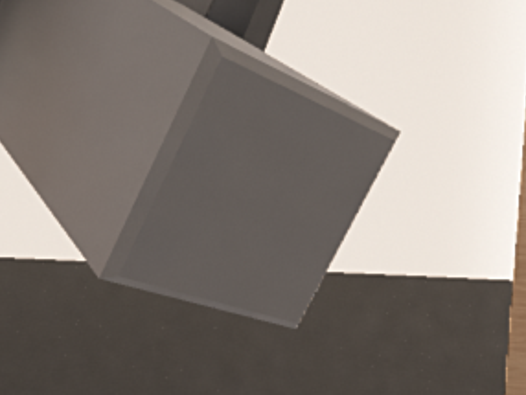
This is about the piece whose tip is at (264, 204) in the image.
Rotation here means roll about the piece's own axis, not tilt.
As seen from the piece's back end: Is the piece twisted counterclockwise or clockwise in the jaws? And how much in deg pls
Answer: clockwise, 20°
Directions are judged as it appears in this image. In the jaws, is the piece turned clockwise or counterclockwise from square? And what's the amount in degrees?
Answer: counterclockwise, 20°
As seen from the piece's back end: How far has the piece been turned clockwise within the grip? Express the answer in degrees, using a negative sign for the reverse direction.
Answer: 20
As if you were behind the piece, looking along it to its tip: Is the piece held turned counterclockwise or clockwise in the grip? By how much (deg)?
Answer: clockwise, 20°
